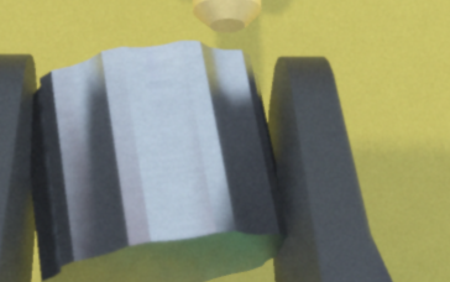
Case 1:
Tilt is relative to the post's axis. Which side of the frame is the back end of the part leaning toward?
Right
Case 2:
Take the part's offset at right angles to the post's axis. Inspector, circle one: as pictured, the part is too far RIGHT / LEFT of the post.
Left
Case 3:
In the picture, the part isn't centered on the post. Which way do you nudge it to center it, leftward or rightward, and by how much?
Rightward, 8.6 mm
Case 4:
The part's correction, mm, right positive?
8.6 mm
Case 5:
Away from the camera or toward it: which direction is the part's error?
Away from the camera.
